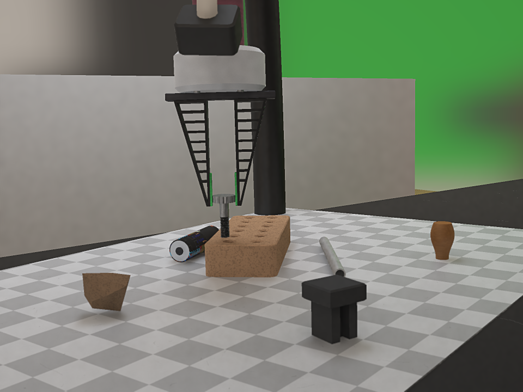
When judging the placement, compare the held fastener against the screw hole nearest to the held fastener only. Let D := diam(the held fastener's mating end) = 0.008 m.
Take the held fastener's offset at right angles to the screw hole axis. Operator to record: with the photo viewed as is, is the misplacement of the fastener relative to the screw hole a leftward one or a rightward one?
Leftward
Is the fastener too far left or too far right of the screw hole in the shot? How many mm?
Left, 3.5 mm
